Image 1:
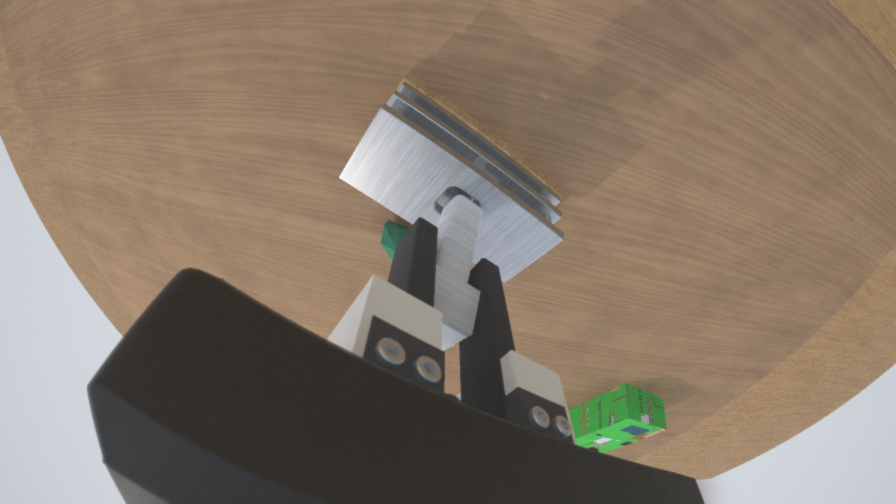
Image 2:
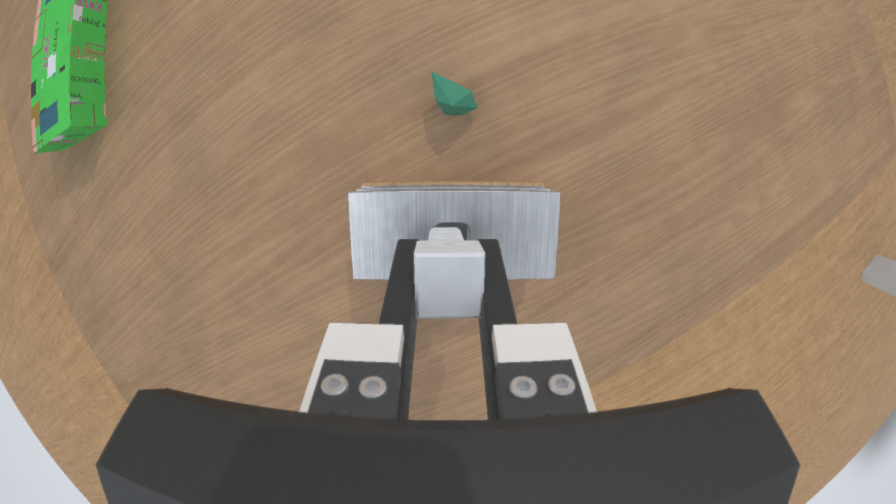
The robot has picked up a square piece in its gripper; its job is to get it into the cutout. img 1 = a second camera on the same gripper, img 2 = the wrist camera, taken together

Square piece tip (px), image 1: [462, 211]
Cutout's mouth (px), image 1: [456, 206]
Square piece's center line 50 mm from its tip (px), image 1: [436, 303]
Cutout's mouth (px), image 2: [451, 240]
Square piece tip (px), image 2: [445, 243]
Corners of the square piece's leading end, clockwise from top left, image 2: [429, 227], [461, 227], [460, 258], [429, 258]
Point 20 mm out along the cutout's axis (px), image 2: [452, 252]
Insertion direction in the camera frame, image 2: [-0.01, -0.26, 0.97]
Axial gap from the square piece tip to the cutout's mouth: 0.002 m
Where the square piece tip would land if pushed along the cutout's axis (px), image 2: [445, 242]
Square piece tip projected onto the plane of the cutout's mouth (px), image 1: [463, 209]
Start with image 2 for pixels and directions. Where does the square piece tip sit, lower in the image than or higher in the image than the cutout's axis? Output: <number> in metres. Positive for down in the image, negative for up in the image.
0.001
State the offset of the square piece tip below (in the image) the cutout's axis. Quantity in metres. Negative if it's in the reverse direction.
0.001
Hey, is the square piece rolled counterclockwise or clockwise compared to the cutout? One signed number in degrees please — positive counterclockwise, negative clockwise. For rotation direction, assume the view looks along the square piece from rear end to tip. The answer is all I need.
0
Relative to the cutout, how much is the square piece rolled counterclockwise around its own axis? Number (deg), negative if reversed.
0
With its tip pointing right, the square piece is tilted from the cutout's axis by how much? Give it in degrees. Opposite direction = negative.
-1
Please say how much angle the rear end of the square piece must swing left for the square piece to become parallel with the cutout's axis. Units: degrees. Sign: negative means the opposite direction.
1
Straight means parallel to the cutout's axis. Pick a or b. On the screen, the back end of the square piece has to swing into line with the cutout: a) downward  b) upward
a
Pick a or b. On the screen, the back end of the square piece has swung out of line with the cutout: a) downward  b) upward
b
